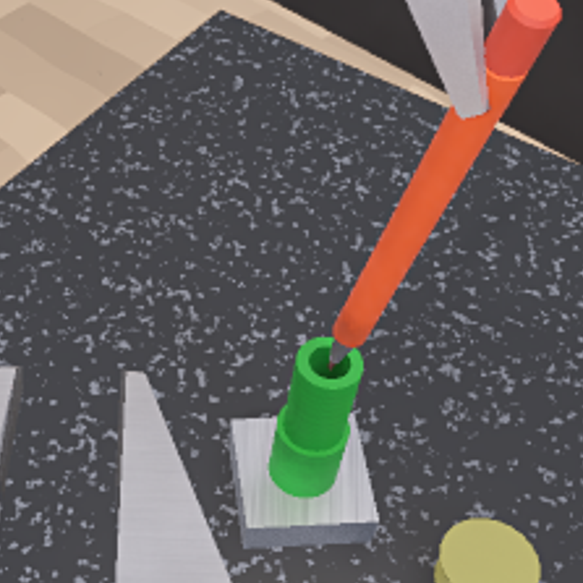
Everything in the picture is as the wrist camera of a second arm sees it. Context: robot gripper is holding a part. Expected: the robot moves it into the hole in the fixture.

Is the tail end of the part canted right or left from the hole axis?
right
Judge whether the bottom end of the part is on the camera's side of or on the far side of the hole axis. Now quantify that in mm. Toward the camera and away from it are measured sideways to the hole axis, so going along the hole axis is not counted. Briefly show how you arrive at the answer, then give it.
Lower end at (329, 368), hole at (329, 362)
Gap along the axis ≈ 1.6 mm
Pushed straight in, it lands at (328, 371)
Its miss has a component of 8.8 px towards the camera
Scale that way ≈ 2.43 px/mm
Offset = 8.8 / 2.43 = 3.6 mm
=> 3.6 mm to the camera's side
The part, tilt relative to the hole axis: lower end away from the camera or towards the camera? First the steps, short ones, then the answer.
Lower end at (329, 368)
50 mm back along its center line: (377, 283)
If it were straight, that would be at (358, 257)
The difference has a component of 19.1 px towards the camera
At about 2.62 px/mm, that's 19.1 / 2.62 = 7.3 mm
Its tail end leans asin(7.3 / 50) = 8° that way, so its lower end points away from the camera
=> away
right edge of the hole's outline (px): (350, 367)
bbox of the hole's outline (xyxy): [308, 346, 351, 379]
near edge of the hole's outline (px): (325, 378)
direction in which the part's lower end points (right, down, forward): [-0.07, 0.43, 0.90]
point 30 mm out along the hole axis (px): (345, 299)
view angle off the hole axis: 40 deg
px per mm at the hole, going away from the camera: 2.4
